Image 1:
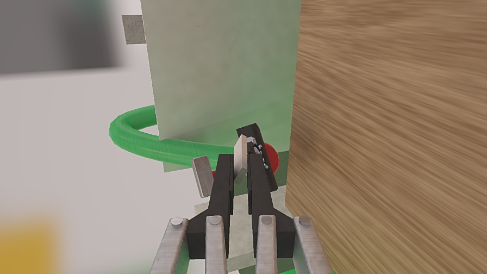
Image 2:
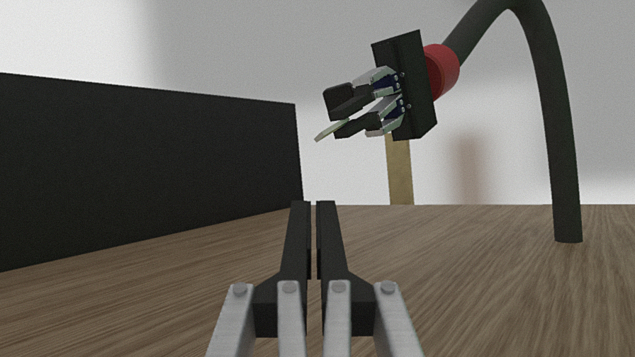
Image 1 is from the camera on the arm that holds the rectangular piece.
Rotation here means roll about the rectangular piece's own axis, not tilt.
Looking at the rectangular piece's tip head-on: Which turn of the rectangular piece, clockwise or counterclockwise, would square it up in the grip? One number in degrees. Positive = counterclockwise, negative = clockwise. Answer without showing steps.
-28
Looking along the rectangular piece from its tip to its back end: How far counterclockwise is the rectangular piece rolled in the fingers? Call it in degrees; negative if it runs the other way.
28
